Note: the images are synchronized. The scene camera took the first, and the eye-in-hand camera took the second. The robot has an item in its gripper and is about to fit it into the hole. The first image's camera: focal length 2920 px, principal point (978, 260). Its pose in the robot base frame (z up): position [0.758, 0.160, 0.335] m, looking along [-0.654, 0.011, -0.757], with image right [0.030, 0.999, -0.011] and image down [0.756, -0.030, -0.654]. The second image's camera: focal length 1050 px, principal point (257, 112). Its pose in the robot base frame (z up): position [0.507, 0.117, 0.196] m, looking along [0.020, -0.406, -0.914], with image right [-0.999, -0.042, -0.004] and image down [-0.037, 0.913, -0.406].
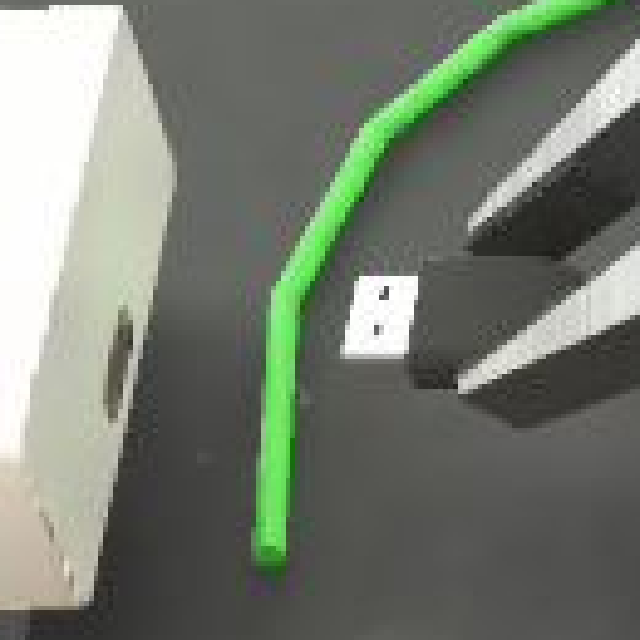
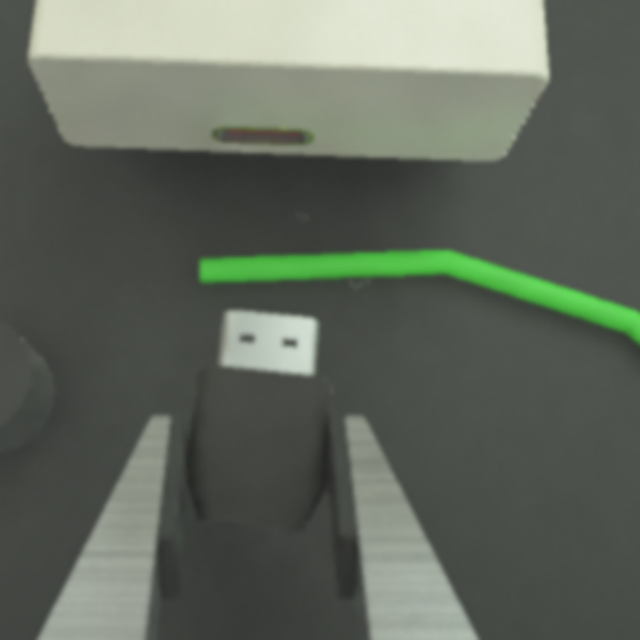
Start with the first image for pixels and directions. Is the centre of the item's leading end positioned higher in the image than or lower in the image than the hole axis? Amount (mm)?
Higher, 4 mm
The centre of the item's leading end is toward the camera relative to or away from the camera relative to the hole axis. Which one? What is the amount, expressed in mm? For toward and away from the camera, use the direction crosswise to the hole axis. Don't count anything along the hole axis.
Toward, 1 mm
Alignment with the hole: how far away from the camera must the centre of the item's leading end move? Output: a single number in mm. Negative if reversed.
1
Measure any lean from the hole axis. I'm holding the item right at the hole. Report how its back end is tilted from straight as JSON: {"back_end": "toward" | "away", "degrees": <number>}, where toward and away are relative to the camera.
{"back_end": "toward", "degrees": 4}
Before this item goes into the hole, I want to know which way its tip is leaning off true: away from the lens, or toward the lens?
Away from the lens
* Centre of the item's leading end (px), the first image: (353, 323)
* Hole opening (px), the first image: (118, 363)
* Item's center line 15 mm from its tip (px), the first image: (464, 321)
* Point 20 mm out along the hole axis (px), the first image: (267, 359)
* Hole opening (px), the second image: (262, 135)
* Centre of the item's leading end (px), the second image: (271, 317)
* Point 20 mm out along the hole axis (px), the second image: (257, 249)
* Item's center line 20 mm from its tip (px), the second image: (258, 451)
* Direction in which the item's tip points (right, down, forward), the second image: [0.10, -0.89, 0.45]
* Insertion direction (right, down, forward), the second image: [0.04, -0.91, 0.41]
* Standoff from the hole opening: 32 mm
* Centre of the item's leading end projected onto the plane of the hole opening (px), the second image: (278, 127)
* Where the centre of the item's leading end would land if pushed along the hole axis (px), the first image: (114, 330)
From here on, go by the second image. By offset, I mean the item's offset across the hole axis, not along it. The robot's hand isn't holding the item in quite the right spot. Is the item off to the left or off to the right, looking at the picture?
It's off to the right.
